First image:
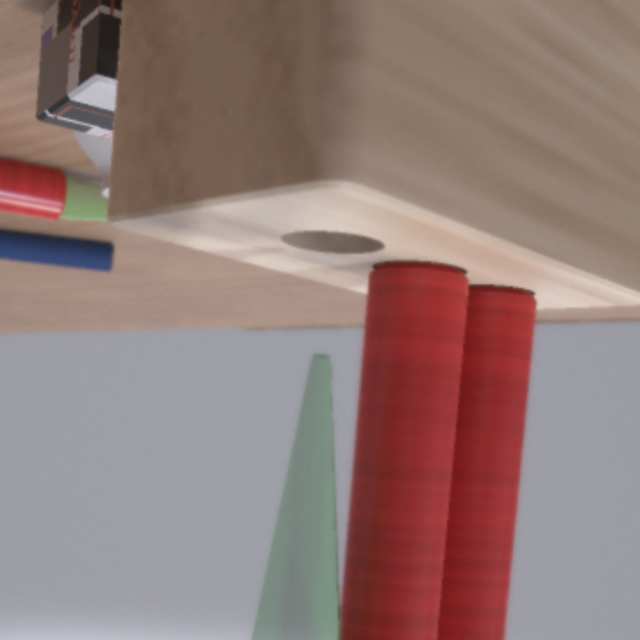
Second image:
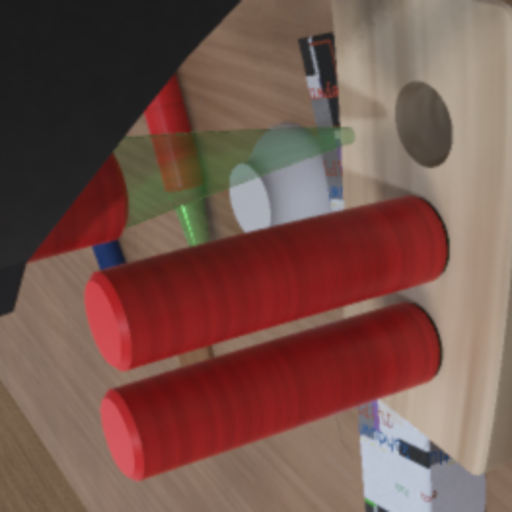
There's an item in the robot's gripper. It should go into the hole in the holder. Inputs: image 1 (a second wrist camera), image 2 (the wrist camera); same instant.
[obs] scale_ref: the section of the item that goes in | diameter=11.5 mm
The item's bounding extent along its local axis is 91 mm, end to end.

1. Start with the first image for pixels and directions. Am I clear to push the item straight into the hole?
Yes. It's lined up and straight, so slide it straight in.
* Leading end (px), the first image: (321, 355)
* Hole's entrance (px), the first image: (332, 242)
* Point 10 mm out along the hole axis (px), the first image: (325, 325)
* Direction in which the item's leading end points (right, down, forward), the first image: [0.09, -1.00, -0.04]
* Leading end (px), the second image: (350, 135)
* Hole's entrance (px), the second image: (423, 124)
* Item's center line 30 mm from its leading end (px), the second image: (158, 173)
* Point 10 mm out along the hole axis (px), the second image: (371, 133)
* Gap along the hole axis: 13.7 mm
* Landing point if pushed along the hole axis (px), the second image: (422, 123)
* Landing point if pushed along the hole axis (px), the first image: (331, 242)
